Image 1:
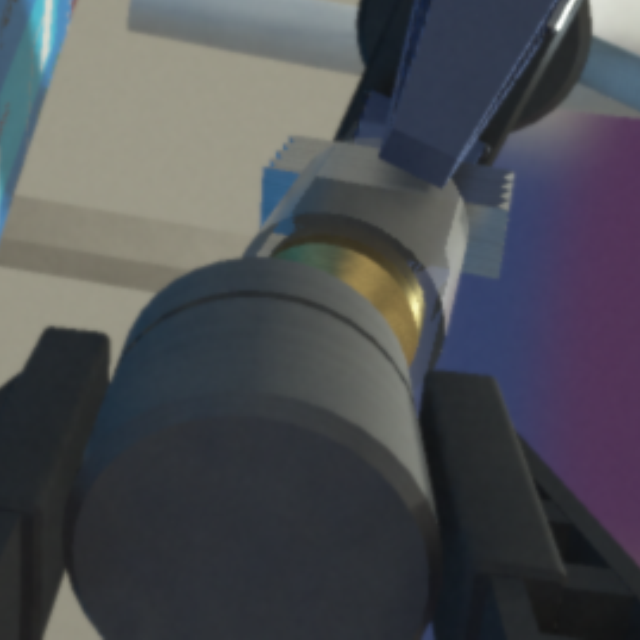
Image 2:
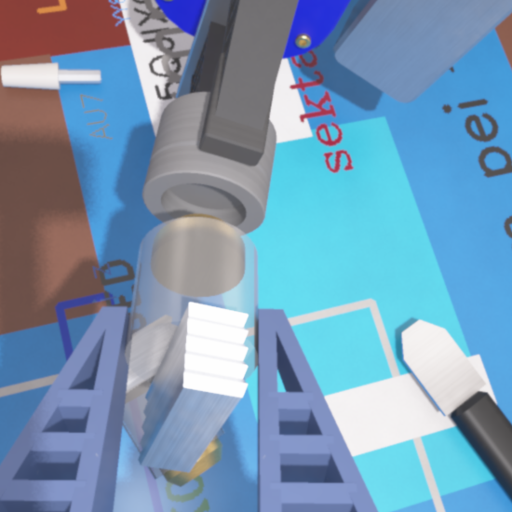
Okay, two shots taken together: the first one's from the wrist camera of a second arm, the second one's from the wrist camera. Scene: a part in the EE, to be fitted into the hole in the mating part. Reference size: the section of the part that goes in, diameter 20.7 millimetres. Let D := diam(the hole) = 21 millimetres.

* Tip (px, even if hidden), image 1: [321, 340]
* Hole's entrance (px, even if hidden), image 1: [262, 388]
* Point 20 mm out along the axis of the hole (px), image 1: [270, 294]
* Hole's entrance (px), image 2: [203, 208]
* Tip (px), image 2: [200, 237]
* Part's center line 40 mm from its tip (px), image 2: [189, 392]
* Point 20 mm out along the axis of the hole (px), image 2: [188, 282]
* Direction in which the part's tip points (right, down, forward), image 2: [0.00, -0.79, 0.62]
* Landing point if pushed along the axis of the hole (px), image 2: [208, 195]
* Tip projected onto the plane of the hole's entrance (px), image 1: [323, 399]
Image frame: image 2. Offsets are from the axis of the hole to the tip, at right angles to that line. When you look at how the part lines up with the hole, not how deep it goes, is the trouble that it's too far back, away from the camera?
No
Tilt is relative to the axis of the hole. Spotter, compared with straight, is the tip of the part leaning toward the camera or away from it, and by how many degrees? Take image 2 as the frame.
Away from the camera, 14°
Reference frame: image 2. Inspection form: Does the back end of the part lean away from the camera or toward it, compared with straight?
The back end leans 14° toward the camera.
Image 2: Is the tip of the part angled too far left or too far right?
Too far left
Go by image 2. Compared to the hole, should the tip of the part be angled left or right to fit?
Right.
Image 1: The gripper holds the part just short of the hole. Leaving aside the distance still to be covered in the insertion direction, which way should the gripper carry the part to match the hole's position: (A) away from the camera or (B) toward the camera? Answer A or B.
B
